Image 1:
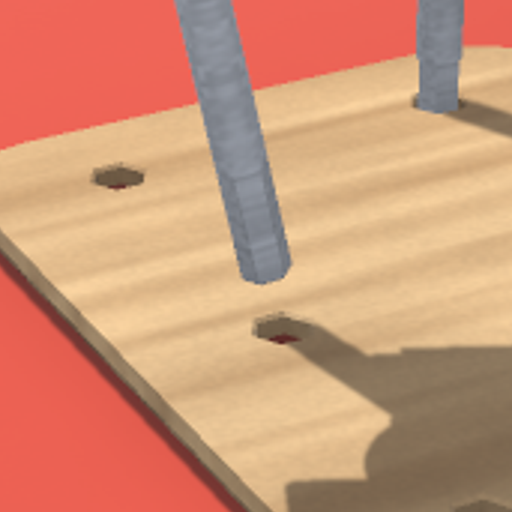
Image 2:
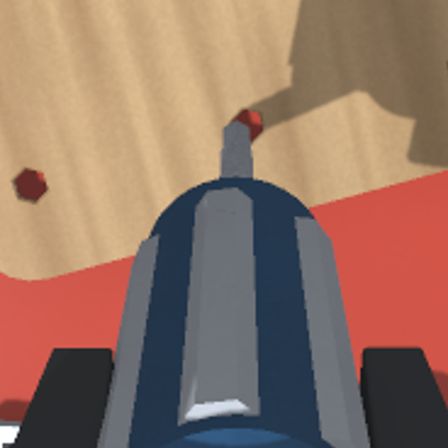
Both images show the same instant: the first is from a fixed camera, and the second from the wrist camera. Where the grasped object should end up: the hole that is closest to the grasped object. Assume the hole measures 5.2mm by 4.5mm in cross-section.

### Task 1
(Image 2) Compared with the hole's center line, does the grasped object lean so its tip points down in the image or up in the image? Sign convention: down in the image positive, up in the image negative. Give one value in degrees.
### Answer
-10.7

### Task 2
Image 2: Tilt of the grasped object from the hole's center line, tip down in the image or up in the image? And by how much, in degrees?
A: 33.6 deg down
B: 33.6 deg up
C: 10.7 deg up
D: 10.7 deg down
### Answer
C
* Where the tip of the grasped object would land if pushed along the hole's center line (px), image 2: (234, 132)
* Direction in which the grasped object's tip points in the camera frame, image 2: [-0.01, -0.50, 0.87]
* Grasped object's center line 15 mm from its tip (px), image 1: (228, 109)

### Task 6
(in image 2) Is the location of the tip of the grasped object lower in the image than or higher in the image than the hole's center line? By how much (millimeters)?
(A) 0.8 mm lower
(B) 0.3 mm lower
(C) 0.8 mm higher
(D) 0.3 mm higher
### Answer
A

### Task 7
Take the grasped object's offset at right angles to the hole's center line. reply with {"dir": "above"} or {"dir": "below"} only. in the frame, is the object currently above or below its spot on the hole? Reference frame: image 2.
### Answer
{"dir": "below"}
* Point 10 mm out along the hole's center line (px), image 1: (281, 219)
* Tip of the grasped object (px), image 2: (236, 134)
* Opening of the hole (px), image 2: (247, 126)
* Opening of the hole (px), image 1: (283, 327)
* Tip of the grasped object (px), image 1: (267, 274)
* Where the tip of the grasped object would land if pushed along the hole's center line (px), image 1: (268, 317)

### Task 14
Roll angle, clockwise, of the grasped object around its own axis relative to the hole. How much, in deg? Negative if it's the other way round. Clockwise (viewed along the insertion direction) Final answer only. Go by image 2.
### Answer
13.9

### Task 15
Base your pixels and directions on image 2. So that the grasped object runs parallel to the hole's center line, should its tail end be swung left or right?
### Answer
Right

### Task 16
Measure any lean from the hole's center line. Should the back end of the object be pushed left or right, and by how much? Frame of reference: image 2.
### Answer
Right, 4.5°

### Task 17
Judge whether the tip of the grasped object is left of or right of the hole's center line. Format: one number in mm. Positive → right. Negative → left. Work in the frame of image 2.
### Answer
-2.0

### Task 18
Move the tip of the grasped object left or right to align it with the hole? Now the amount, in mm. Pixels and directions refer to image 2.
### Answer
2.0 mm right
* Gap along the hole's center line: 4.1 mm
